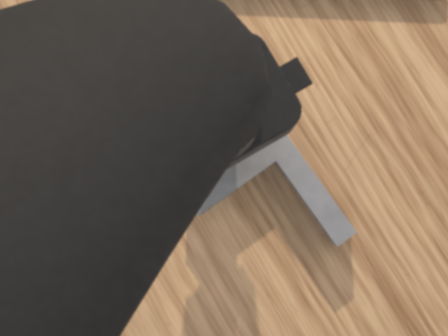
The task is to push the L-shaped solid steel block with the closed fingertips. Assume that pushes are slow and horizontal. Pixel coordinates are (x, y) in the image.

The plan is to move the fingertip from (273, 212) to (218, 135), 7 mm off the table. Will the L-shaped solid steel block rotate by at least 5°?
Yes
